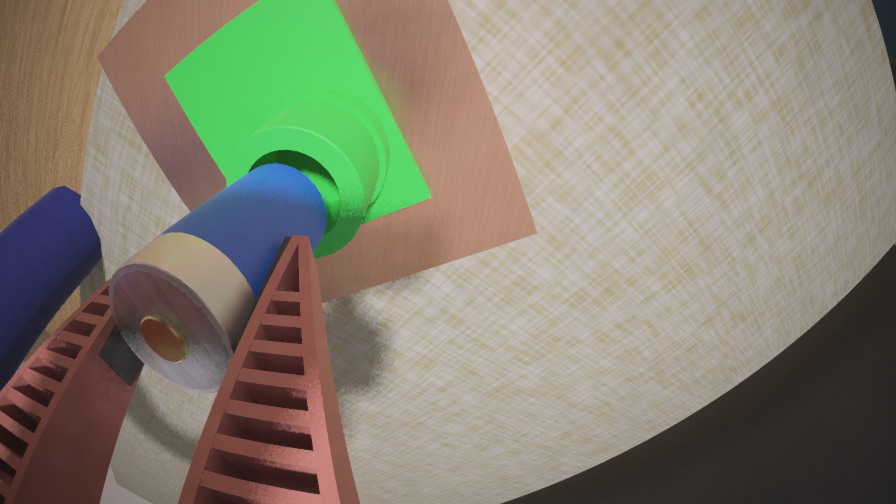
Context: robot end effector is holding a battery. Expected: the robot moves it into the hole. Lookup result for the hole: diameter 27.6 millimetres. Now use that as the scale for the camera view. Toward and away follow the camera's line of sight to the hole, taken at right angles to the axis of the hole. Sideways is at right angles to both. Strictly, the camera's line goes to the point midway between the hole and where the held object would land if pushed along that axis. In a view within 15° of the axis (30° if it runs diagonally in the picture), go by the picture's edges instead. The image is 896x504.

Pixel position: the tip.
(280, 212)

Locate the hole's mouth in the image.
(291, 198)

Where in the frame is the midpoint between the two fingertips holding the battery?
(235, 252)

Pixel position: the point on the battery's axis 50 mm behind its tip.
(165, 336)

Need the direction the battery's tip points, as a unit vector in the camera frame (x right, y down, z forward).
[0.02, -0.46, 0.89]

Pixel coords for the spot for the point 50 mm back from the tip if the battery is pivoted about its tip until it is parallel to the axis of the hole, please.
(184, 367)

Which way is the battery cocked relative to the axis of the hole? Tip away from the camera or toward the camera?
away

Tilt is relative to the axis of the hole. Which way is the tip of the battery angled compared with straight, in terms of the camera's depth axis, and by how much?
Away from the camera, 5°

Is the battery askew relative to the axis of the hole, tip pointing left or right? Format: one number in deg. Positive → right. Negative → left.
+6

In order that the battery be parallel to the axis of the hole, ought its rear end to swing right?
yes

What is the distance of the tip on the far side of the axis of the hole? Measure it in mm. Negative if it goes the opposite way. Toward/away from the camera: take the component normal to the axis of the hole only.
+2.4

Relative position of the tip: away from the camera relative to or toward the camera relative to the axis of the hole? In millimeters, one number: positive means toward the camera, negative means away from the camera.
-2.4
